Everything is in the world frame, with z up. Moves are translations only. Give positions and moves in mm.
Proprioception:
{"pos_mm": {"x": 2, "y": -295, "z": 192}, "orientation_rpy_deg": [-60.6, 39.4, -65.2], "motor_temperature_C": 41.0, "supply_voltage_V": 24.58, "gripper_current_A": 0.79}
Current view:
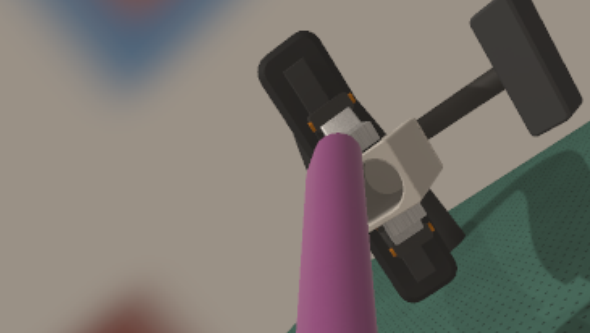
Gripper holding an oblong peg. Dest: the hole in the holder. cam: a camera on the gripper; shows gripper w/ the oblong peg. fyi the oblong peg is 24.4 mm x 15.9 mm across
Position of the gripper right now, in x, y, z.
{"x": 2, "y": -295, "z": 192}
